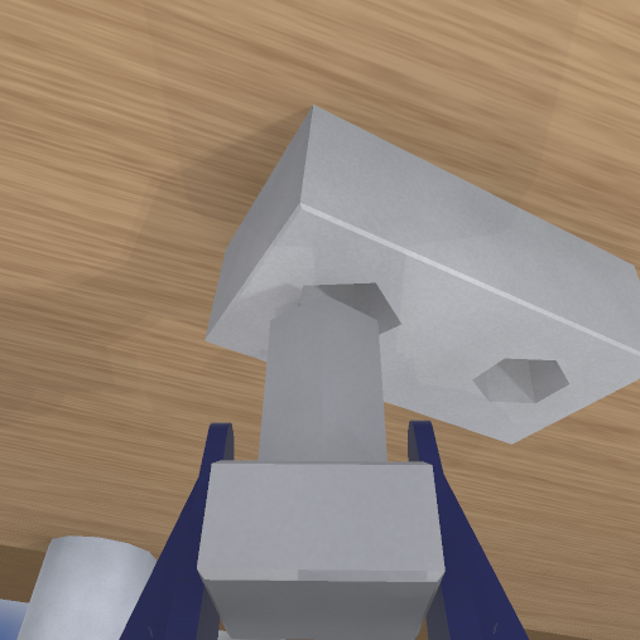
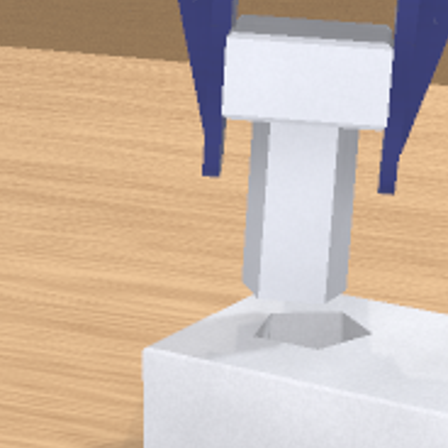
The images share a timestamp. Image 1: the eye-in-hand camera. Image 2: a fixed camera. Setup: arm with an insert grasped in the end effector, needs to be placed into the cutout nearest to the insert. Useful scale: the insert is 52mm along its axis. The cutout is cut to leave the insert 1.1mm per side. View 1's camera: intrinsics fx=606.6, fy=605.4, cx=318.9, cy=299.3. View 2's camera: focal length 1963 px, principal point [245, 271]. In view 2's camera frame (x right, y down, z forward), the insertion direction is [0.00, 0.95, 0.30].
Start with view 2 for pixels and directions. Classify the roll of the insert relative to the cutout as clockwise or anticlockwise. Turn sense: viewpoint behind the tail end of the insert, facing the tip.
Anticlockwise
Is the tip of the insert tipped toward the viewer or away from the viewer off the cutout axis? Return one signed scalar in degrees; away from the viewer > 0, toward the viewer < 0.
-3.4
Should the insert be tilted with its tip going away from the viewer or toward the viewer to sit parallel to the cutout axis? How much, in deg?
Away, 3.4 degrees
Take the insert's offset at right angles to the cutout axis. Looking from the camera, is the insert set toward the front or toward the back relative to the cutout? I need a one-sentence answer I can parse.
It is set toward the back.
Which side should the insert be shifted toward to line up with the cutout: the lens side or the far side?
the lens side
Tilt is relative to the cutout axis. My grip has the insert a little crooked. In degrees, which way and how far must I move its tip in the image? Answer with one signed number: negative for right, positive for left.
-3.5°
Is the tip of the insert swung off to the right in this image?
No.
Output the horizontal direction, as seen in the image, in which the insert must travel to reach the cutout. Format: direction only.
right
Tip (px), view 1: [324, 331]
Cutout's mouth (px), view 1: [344, 314]
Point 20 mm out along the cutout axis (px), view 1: [339, 399]
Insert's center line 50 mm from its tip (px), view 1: [321, 602]
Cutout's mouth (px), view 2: [311, 328]
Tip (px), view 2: [293, 290]
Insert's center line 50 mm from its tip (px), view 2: [312, 36]
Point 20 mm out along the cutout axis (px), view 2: [312, 230]
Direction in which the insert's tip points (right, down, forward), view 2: [-0.07, 0.97, 0.24]
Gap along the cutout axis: 0.68 cm
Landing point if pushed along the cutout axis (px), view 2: [292, 322]
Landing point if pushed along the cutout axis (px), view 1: [326, 304]
